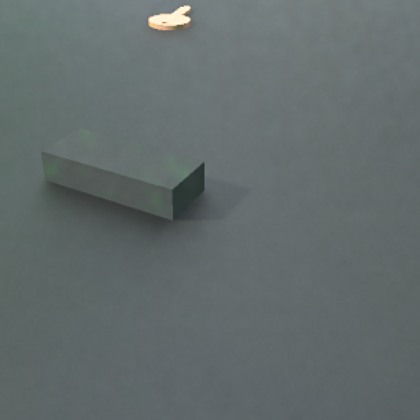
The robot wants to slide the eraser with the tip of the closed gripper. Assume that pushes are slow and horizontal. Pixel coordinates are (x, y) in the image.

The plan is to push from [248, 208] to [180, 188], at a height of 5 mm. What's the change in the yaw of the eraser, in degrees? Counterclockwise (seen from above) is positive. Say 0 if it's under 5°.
0
